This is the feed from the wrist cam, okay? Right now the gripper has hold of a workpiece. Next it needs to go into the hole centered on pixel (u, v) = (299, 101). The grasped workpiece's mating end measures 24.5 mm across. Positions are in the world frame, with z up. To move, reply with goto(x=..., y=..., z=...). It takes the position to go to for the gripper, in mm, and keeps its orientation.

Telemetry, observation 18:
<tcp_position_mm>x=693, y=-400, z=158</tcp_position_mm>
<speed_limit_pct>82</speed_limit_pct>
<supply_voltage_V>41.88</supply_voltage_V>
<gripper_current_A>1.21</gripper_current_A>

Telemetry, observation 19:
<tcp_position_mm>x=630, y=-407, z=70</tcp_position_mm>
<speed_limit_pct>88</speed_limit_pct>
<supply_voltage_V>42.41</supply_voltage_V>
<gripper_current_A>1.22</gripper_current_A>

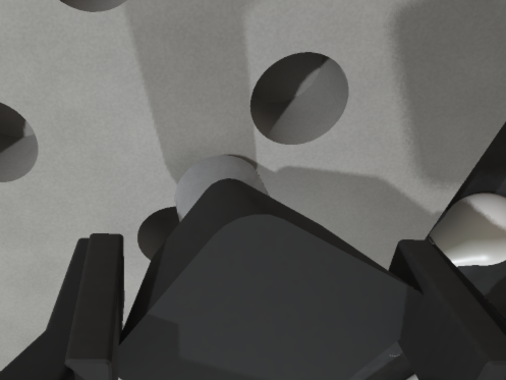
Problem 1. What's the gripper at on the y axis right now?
-407
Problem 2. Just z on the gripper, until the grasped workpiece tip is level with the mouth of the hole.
goto(x=630, y=-407, z=67)
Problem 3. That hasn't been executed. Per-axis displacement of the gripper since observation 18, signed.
x=-63, y=-7, z=-88
